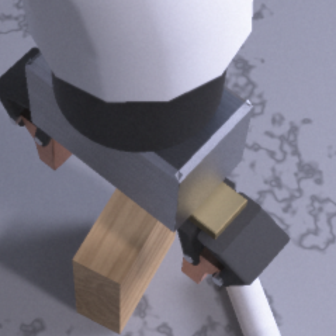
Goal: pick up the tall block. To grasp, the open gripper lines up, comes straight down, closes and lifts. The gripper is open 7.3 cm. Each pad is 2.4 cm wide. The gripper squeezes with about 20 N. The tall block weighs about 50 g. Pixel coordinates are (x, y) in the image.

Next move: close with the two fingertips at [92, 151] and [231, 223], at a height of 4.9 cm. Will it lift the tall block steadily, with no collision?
Yes.
